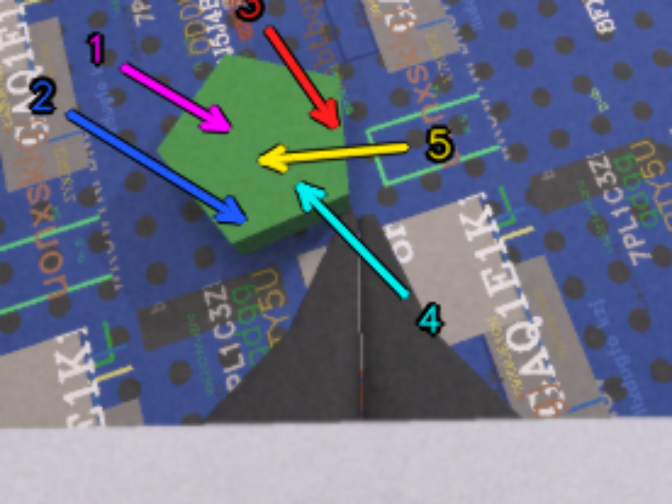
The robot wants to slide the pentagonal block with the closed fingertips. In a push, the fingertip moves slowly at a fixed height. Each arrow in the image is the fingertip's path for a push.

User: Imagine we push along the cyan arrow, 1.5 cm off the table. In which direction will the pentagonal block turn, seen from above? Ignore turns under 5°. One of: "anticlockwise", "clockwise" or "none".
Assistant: none
